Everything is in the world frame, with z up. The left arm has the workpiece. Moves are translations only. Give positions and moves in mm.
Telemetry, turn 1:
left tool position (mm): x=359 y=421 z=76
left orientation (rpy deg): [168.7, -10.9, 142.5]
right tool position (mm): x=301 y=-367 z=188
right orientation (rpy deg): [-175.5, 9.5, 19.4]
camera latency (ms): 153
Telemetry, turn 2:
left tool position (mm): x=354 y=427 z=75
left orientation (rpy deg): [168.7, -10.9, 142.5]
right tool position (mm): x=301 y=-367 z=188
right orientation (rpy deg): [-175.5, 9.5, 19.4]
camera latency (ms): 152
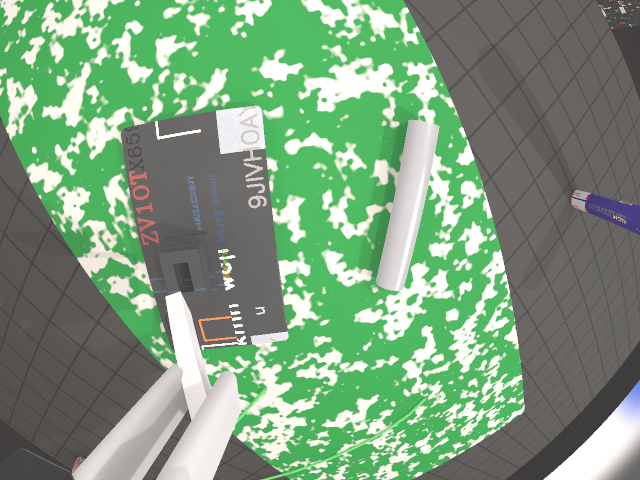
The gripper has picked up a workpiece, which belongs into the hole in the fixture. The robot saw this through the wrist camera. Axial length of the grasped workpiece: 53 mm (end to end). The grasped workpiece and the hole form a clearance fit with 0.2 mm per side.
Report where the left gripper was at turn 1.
x=359 y=421 z=76
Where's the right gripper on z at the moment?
188 mm
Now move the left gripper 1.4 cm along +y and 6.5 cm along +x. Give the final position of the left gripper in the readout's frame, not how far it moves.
x=419 y=441 z=75
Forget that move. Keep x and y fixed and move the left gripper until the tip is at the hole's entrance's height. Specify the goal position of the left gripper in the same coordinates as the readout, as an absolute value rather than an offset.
x=354 y=427 z=60
